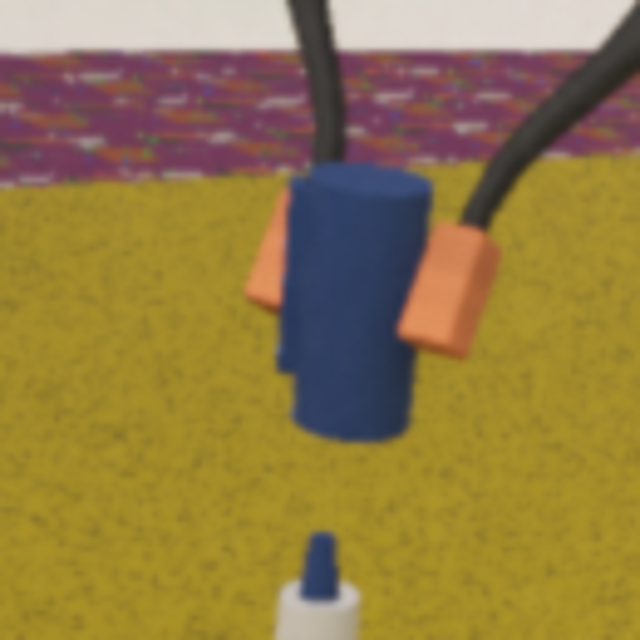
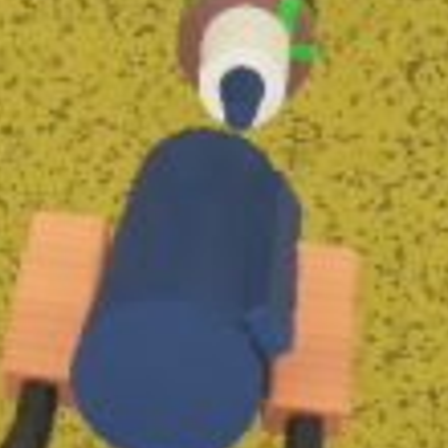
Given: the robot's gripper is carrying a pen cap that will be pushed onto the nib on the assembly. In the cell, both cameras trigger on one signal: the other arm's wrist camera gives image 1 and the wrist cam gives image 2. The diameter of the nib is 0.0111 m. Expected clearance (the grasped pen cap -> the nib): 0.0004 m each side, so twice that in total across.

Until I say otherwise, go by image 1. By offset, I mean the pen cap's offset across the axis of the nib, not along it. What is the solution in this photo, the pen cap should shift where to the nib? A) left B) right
A
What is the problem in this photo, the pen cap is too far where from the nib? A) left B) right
B
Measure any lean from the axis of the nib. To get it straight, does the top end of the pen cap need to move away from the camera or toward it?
Away
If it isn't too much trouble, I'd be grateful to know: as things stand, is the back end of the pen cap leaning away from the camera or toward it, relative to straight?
Toward
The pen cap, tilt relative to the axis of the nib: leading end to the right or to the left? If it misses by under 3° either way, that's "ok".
ok
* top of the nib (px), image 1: [322, 535]
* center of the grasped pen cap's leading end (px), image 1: [351, 422]
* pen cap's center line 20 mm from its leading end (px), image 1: [364, 270]
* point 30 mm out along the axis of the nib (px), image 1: [334, 312]
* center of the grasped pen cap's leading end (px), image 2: [207, 194]
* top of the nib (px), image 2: [239, 117]
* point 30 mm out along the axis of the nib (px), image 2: [225, 259]
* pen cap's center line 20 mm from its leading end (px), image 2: [183, 302]
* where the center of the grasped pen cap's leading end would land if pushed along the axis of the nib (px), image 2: [216, 126]
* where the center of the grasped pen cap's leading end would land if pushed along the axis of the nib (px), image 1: [344, 537]
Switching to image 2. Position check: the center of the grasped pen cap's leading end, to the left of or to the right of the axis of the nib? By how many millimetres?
2 mm left
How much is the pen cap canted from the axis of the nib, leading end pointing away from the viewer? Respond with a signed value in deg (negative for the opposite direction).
1
